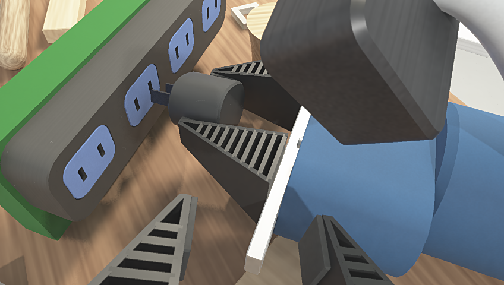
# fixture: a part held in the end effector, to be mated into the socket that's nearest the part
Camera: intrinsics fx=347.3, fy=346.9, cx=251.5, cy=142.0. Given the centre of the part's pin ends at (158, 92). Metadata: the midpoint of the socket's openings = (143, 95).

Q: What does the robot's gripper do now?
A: Swing the part's rear end 3° down in the image and 8° away from the camera, pivoting on its leading end. Twist it 25° counterclockwise, as seen from its rear end. Move the part 3.8 mm down in the image and 10.8 mm towards the camera. Then push it straight in.
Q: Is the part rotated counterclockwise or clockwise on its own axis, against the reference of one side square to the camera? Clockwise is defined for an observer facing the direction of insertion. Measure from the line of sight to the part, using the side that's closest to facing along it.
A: Counterclockwise
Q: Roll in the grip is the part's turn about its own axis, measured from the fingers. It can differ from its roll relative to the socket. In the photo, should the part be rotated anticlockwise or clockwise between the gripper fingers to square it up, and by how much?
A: It should be rotated 25° anticlockwise between the fingers.
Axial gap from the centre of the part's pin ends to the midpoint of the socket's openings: 1.6 mm
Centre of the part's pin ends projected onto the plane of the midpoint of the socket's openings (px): (155, 91)
